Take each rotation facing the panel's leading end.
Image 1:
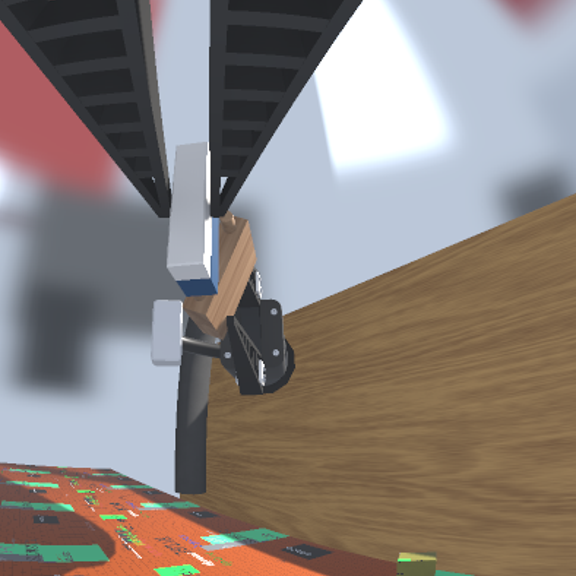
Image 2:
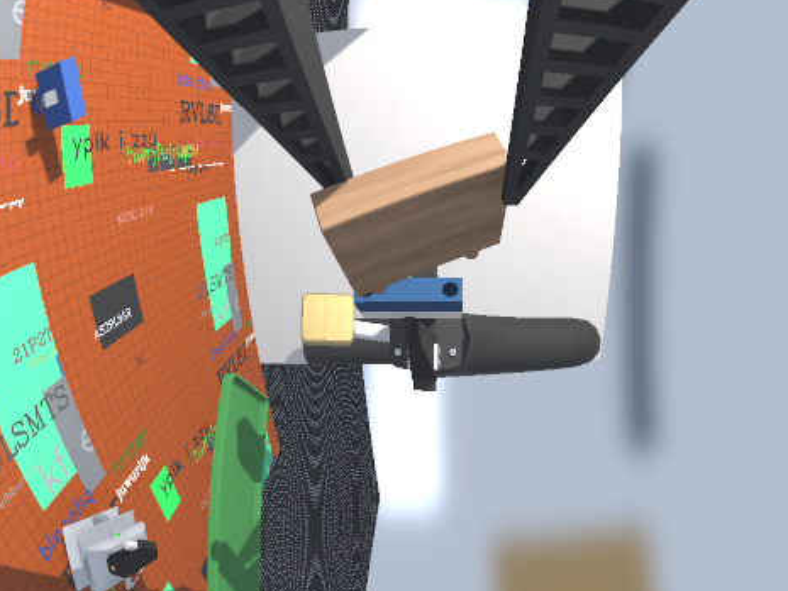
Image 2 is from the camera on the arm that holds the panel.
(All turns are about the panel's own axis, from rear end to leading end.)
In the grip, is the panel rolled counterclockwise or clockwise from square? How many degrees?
Clockwise, 23°
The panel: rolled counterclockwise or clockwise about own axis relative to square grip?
Clockwise
